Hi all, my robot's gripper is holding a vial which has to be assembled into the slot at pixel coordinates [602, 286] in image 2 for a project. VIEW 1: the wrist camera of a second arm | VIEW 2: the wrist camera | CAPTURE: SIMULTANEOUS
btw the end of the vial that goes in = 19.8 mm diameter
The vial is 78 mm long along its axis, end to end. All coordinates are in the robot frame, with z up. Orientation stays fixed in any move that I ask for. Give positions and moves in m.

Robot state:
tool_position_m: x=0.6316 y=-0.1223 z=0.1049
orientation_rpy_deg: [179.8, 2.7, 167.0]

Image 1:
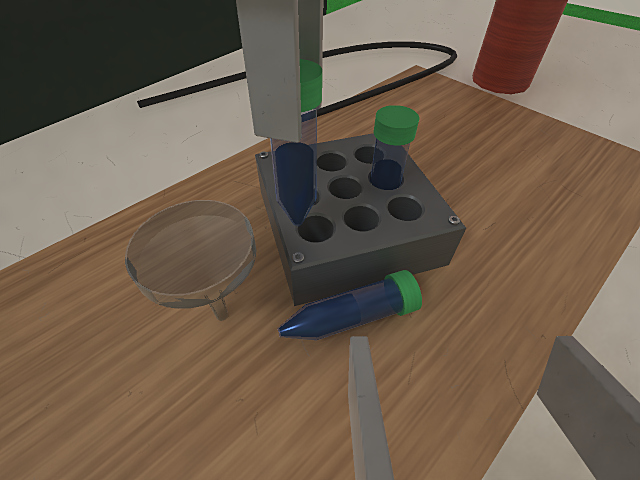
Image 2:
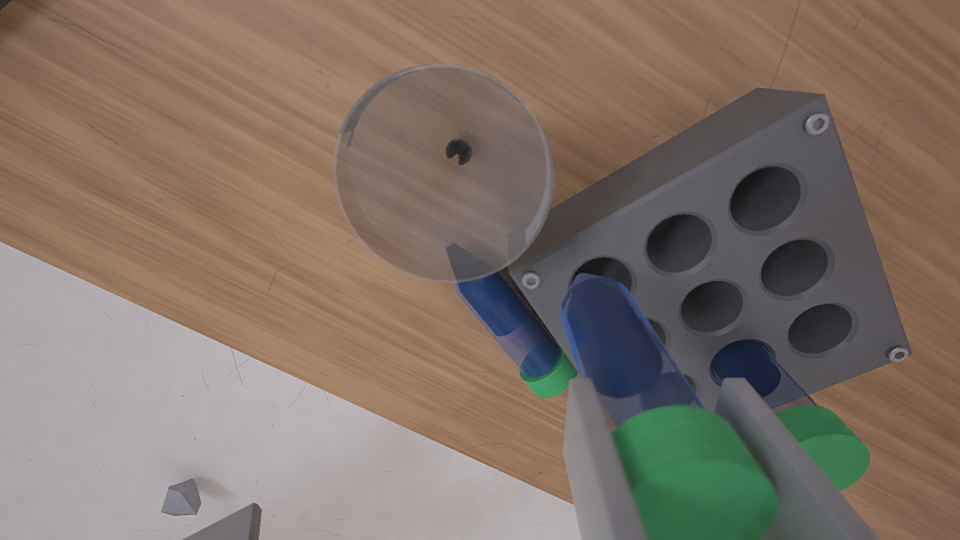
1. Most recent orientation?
[179.8, 2.7, 167.0]
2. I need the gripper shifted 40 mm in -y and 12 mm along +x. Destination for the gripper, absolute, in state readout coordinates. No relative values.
x=0.6436 y=-0.1623 z=0.1049
